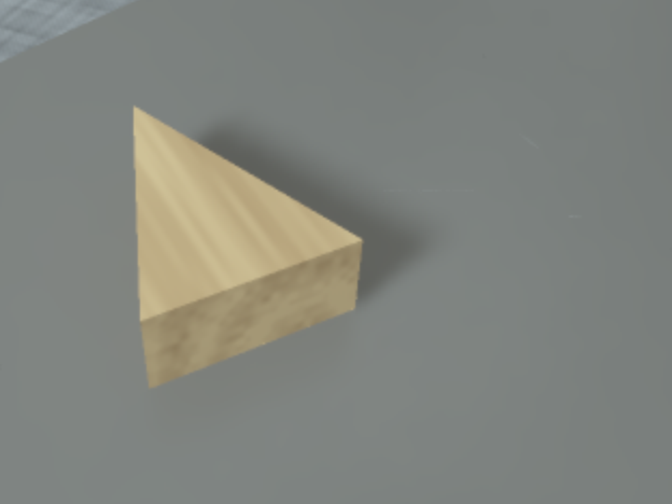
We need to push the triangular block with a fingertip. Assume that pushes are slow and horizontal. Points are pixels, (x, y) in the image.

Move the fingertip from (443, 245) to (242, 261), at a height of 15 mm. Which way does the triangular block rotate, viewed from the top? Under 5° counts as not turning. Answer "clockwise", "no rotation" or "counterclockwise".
clockwise
